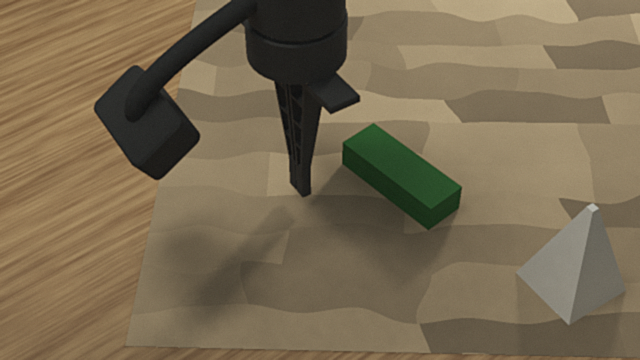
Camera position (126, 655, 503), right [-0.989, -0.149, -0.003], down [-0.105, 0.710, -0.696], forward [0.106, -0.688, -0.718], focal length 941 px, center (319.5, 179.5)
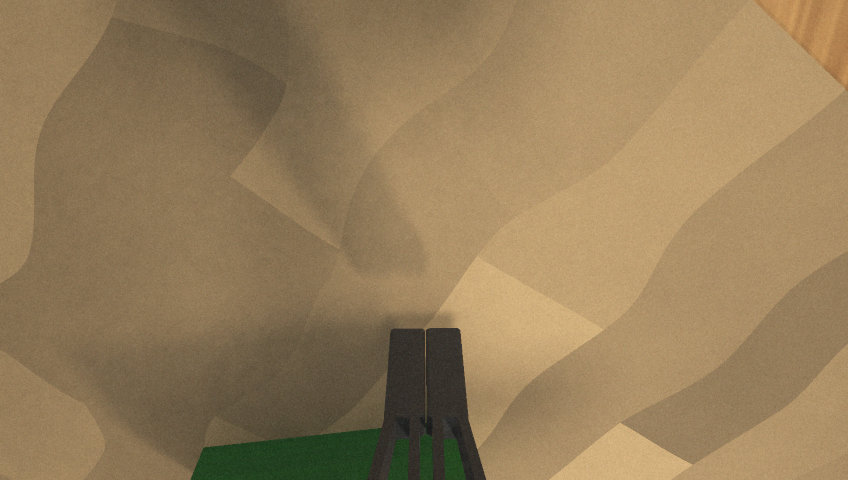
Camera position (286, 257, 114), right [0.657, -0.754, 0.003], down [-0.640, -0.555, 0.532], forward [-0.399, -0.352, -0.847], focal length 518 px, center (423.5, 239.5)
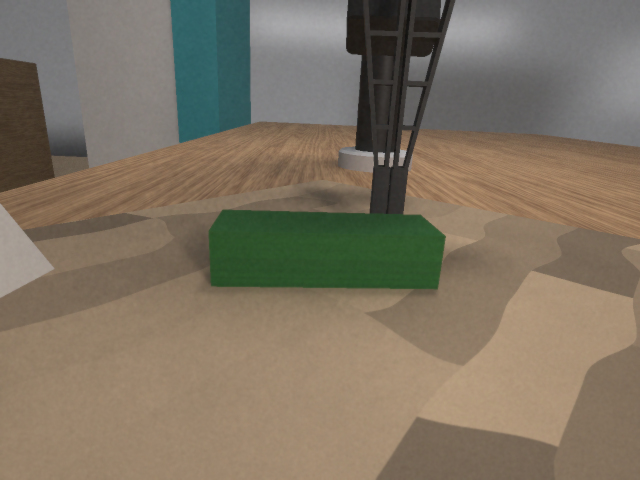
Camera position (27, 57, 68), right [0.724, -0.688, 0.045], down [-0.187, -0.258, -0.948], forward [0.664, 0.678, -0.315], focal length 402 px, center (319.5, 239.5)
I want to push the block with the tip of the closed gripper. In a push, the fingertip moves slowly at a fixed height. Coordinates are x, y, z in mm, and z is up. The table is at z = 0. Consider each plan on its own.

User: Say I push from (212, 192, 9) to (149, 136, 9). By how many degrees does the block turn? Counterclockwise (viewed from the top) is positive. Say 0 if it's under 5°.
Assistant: -44

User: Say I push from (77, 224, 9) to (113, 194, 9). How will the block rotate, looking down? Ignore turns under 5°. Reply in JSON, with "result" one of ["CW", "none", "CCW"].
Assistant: {"result": "none"}
